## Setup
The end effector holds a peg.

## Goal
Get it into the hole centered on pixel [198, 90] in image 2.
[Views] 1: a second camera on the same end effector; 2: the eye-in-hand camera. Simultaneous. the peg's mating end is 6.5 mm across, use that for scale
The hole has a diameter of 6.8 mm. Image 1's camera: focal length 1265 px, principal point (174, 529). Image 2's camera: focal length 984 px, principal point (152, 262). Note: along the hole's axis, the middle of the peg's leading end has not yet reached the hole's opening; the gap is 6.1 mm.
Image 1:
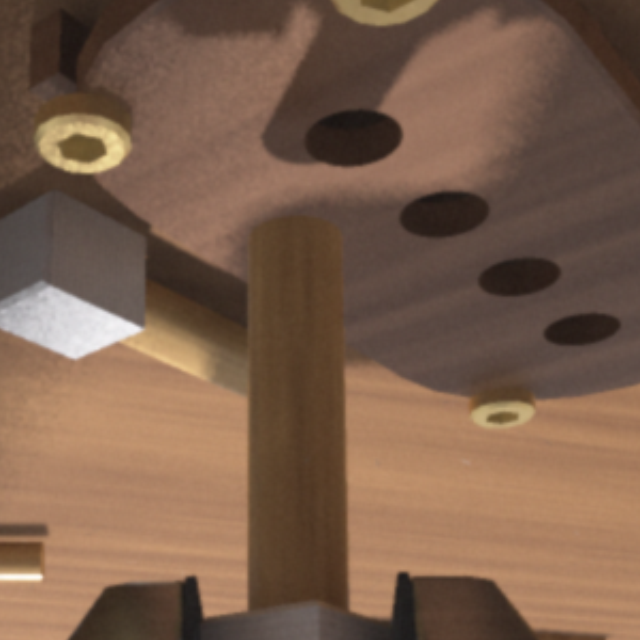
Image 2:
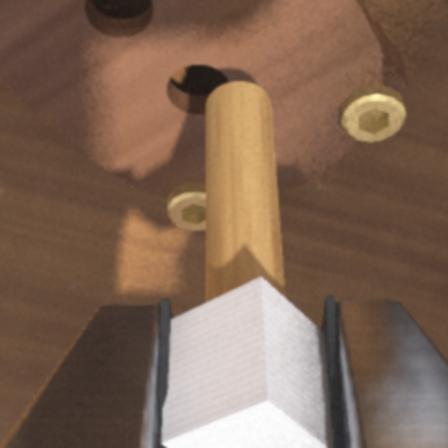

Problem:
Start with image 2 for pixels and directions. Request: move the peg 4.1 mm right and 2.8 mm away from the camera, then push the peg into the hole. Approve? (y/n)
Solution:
No. That move goes the wrong way. Move the peg 4.1 mm left and 2.8 mm away from the camera. Then guide it straight in.
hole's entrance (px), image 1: (353, 139)
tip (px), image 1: (295, 239)
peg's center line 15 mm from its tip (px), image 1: (296, 441)
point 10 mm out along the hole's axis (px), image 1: (358, 268)
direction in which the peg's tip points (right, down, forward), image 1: [0.02, -0.96, 0.28]
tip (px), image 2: (238, 107)
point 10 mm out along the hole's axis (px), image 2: (197, 155)
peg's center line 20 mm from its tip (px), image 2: (244, 258)
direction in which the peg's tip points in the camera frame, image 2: [0.03, -0.75, 0.66]
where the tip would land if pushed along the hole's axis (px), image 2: (237, 68)
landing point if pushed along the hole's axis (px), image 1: (293, 163)
